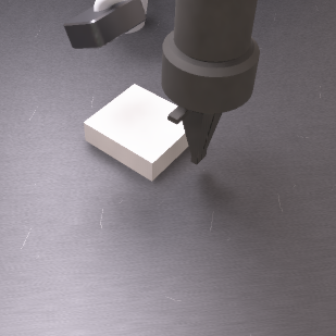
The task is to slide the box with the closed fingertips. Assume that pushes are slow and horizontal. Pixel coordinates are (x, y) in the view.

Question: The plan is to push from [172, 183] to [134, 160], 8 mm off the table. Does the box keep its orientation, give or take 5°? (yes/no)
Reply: no
